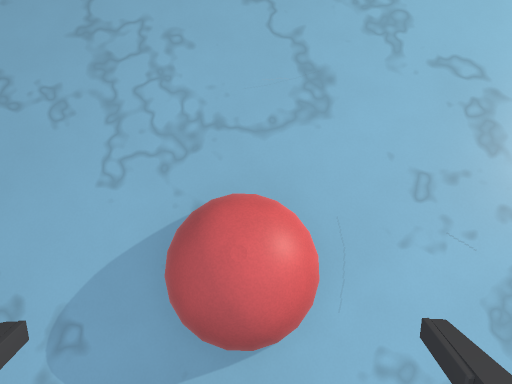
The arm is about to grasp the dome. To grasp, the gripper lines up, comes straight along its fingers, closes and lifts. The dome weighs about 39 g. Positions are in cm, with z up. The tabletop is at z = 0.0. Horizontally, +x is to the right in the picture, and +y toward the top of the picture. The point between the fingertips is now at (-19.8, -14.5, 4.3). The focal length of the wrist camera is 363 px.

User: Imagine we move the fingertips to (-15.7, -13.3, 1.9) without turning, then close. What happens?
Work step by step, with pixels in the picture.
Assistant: Open fingertips: (191, 292) and (501, 290)
Their height above the table: 1.9 cm
Way in: a finger hits the dome at (187, 298).
Answer: A finger hits the dome on the way in.

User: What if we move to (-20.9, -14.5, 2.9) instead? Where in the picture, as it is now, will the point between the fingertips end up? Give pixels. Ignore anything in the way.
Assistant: (193, 328)

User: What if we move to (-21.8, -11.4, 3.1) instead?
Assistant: (170, 232)

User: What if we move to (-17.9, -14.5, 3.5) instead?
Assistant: (289, 328)

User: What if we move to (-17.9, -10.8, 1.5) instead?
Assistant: (282, 225)

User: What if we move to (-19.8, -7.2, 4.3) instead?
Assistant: (230, 107)

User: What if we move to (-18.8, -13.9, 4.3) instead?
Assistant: (257, 303)
